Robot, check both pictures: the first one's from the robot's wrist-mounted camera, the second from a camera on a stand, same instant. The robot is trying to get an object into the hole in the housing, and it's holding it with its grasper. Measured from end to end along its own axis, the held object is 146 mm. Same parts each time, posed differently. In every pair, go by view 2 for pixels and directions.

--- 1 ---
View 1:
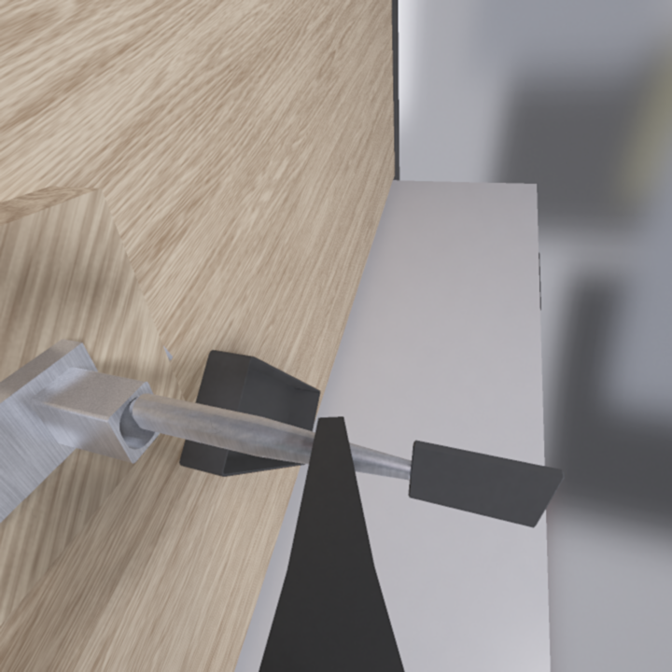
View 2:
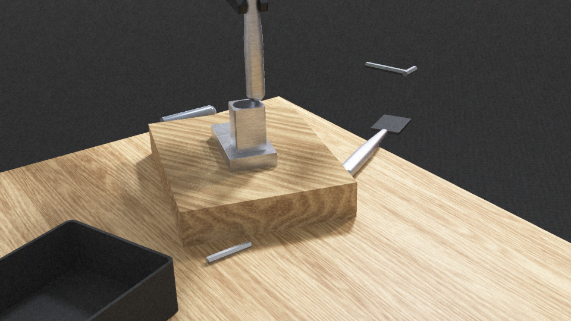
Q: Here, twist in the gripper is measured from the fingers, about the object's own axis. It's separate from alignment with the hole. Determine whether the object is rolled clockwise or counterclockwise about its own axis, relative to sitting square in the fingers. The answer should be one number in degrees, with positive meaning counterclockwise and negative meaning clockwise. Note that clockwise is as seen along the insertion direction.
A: +4
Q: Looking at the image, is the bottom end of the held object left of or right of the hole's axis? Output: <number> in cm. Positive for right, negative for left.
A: +0.82
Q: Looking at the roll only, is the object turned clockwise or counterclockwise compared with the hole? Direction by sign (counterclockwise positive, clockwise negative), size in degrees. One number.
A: +4
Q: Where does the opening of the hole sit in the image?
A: (246, 104)

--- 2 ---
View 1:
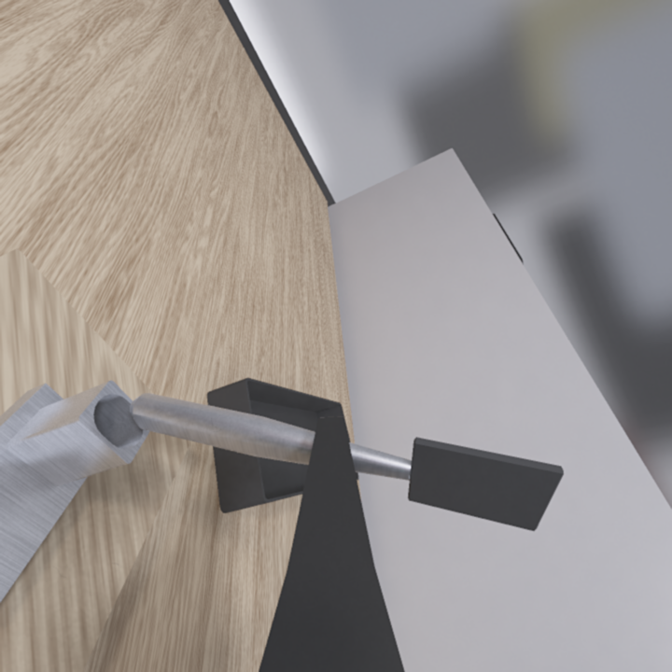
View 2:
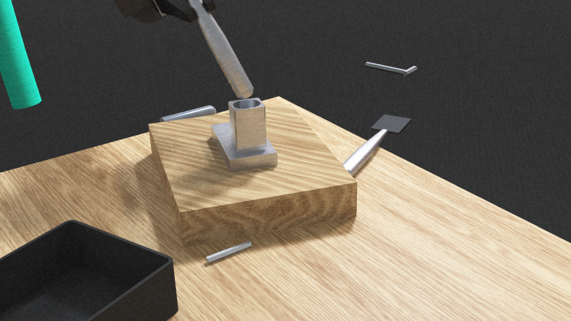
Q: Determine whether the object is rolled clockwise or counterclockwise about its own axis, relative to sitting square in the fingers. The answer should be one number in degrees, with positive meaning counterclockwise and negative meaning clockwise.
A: 0
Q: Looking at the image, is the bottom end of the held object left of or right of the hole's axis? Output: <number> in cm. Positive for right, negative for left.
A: +0.13
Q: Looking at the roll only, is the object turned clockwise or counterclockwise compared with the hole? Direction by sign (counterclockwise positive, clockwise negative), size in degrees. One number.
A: 0
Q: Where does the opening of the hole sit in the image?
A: (246, 104)

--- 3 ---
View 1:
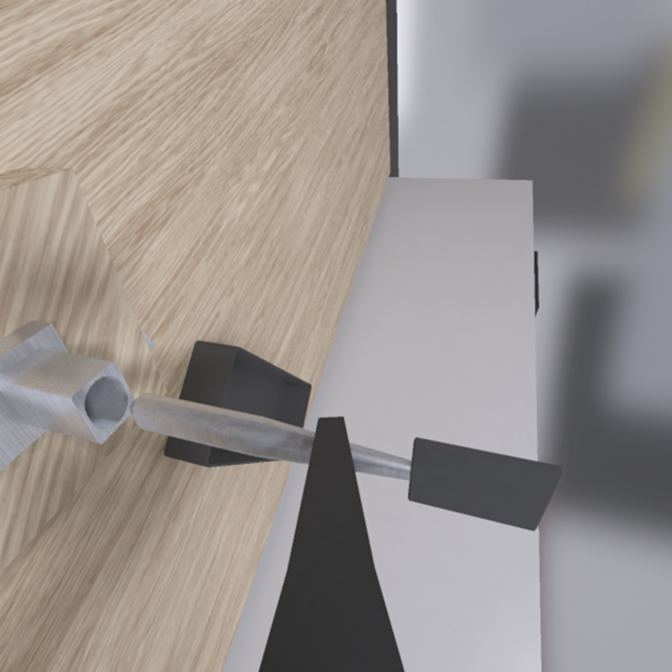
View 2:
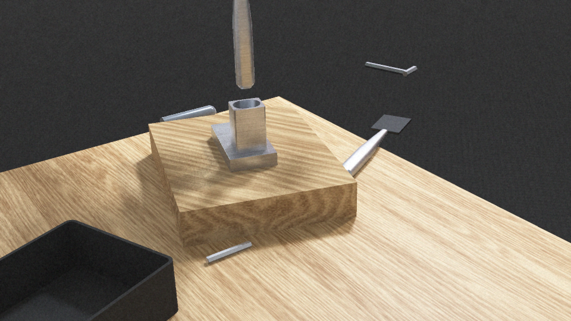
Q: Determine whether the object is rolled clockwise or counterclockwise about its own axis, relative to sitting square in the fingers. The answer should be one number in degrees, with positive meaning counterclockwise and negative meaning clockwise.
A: 0
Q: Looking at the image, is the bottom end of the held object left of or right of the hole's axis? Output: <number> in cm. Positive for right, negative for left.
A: 0.00
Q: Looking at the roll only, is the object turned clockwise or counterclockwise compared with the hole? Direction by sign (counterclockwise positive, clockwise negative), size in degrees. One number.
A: 0
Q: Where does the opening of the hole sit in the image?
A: (246, 104)

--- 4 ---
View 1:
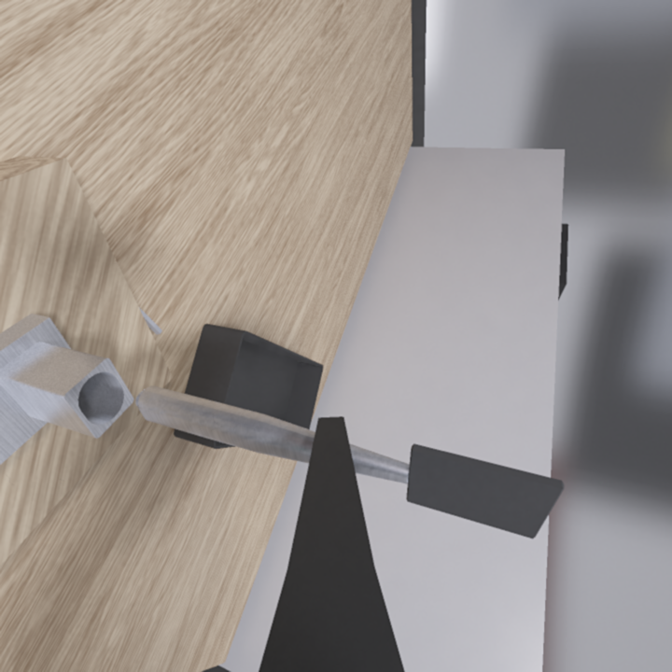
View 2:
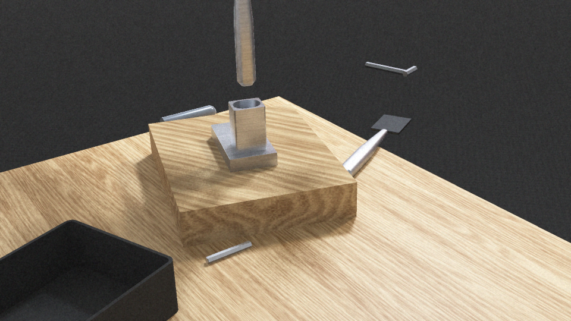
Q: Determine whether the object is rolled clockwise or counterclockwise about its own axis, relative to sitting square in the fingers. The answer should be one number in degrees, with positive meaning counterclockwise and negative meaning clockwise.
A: +4
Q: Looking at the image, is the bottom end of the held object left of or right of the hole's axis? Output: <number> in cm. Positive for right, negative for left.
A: +0.10
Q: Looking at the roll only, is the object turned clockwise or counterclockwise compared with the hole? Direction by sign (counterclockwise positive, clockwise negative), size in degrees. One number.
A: 0
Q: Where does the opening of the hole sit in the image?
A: (246, 104)
